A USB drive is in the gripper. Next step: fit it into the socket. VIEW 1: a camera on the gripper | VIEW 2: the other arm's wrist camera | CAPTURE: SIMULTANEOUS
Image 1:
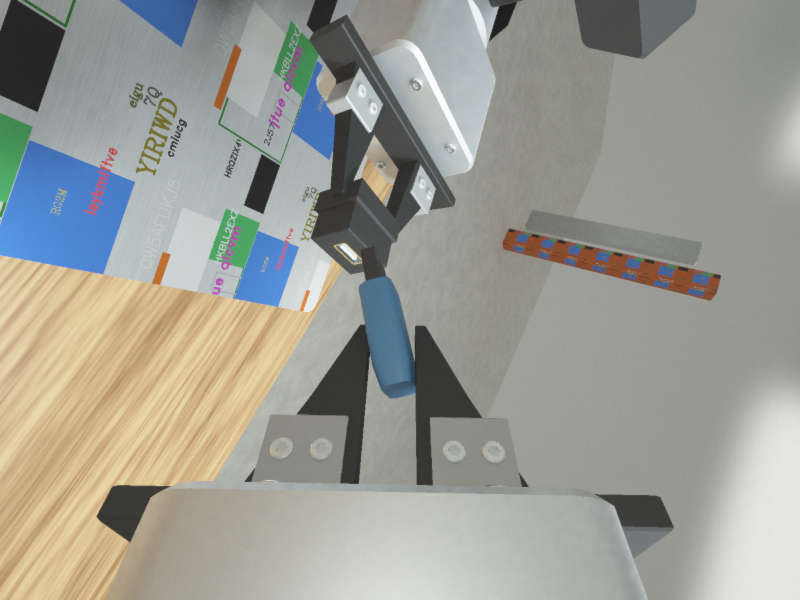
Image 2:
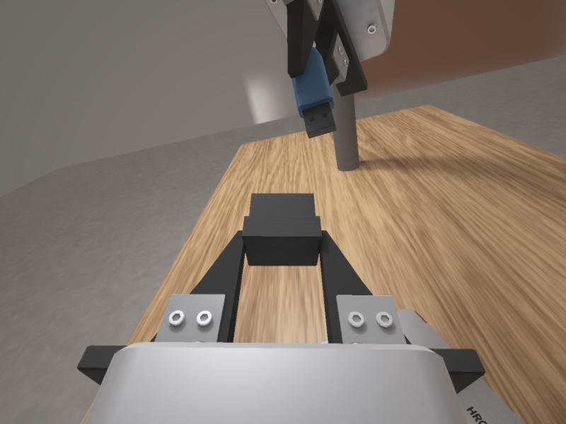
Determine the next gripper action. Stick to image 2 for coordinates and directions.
Tilt the USB drive's back end 7 degrees to the right and 19 degrees further from the camera, pivoting on its tip. Twist it 17 degrees anticlockwise, as seen from its back end. Move the USB drive 18 mm to the left and 25 mm further from the camera. Then slide it straight in.
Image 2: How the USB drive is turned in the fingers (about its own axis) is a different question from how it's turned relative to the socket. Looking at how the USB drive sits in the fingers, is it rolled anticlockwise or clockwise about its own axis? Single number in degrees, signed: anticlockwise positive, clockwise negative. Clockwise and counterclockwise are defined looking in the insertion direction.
+13
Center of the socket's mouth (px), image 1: (349, 254)
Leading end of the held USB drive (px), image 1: (372, 258)
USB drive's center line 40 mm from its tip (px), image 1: (398, 382)
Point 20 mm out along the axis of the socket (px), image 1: (337, 298)
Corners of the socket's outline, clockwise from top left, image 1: (334, 246), (344, 243), (363, 261), (353, 263)
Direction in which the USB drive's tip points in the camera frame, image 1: [-0.20, -0.85, 0.49]
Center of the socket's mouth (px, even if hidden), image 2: (282, 206)
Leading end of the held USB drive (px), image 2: (321, 132)
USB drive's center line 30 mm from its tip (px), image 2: (309, 77)
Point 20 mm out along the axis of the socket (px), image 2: (283, 175)
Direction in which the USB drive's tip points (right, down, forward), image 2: [0.14, 0.92, -0.35]
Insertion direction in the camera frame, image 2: [-0.01, 0.77, -0.63]
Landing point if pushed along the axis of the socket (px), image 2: (325, 161)
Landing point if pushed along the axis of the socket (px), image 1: (382, 212)
